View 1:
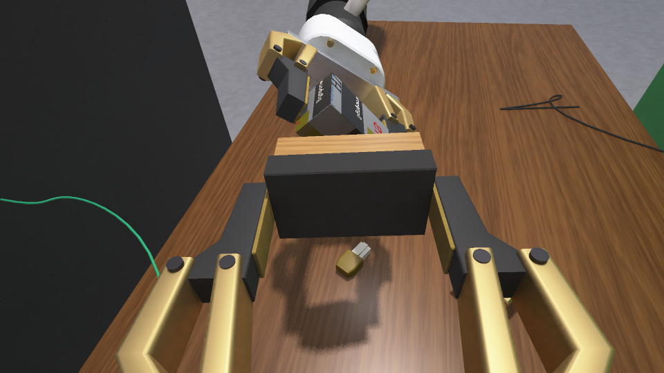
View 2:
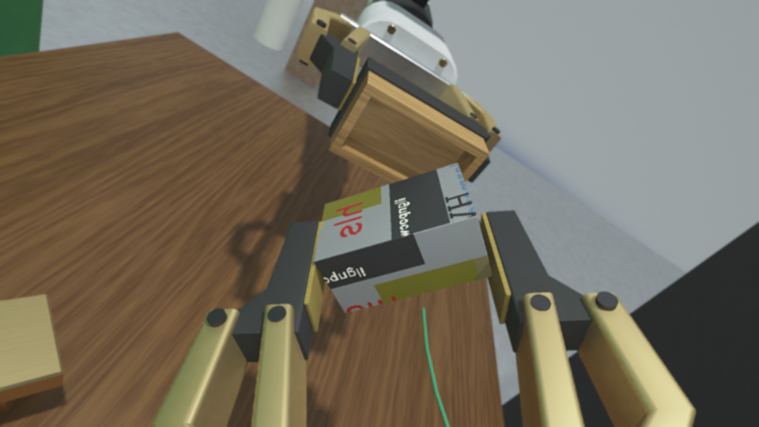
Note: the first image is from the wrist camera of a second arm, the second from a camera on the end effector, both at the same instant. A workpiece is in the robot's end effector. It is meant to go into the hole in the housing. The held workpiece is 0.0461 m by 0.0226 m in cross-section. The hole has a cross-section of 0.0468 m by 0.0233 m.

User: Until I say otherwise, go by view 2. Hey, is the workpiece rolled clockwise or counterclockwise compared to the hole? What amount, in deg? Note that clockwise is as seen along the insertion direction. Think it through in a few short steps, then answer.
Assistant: Across its leading end, its midline runs from (338, 228) to (465, 191)
Matched to the hole, that would run from (340, 181) to (453, 237)
So it's rolled about 50° counterclockwise
Answer: 50° counterclockwise
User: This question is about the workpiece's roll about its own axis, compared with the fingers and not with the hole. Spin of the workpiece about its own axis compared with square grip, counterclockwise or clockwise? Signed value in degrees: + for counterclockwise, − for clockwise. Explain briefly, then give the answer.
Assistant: Across its leading end, its midline runs from (338, 228) to (465, 191)
Square in the fingers, that would run from (333, 214) to (467, 206)
So it's rolled about 15° counterclockwise
Answer: 15
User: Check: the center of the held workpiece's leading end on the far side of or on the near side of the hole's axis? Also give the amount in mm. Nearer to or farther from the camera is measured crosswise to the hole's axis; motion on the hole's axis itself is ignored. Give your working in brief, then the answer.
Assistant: View 2: leading end at (399, 210), hole at (409, 152)
View 1: leading end at (346, 148), hole at (348, 165)
Let g be the gap along the axis, d the offset away from view 2's camera, and s the offset to the right in view 2
s ≈ -4.7 mm
In view 2 it looks 19.4 mm out along the axis: 0.49 g + 0.87 d + 0.03 s = 19.4
In view 1 it looks 8.4 mm out along the axis: 0.62 g - 0.64 d + 0.46 s = 8.4
Solving: g = 25.4 mm, d = 8.1 mm
Answer: 8.1 mm to the far side
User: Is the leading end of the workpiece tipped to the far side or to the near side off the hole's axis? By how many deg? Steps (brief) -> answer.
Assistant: If it were straight, the workpiece would be seen about 37° from end-on
It's seen about 34° from end-on
Its tail end leans 37 - 34 = 3° to the near side, so its leading end points to the far side
Answer: 3° to the far side
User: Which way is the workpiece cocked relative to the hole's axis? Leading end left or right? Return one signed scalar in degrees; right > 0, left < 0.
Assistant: -1
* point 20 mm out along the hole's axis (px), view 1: (348, 138)
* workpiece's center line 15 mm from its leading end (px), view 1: (346, 130)
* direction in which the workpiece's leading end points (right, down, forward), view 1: [-0.02, 0.71, -0.71]
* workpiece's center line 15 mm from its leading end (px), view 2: (402, 237)
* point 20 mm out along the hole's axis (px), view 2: (411, 180)
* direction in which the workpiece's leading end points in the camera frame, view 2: [0.00, -0.57, 0.82]
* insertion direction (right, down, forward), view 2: [0.02, -0.61, 0.79]
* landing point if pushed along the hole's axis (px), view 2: (398, 171)
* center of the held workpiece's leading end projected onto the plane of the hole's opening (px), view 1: (347, 183)
